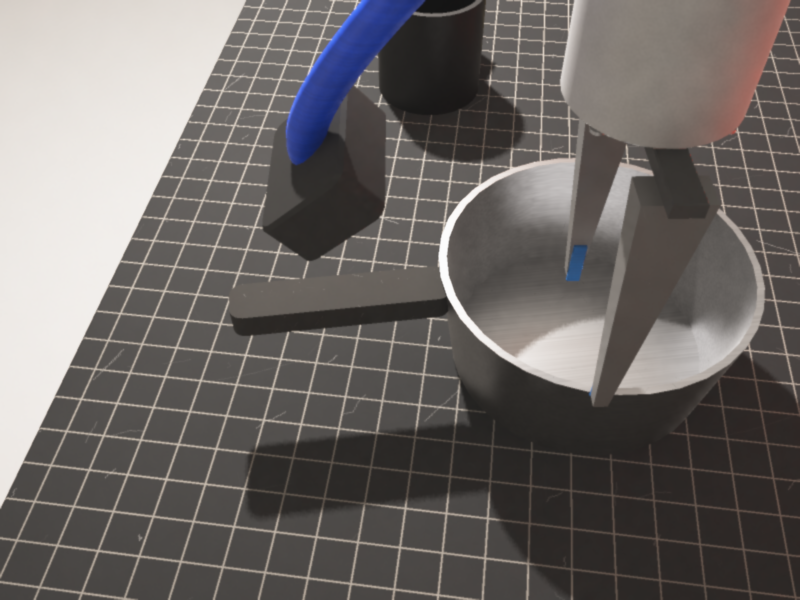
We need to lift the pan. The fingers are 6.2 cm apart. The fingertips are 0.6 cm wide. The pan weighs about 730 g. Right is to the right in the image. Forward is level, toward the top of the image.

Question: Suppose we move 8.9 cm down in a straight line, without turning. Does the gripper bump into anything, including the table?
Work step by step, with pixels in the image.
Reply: Path of the gripper's tip: (583, 334) to (554, 440)
Height above the table: 8.8 cm to -0.1 cm
After 8.5 cm, a finger hits the pan at (542, 384).
Answer: Yes
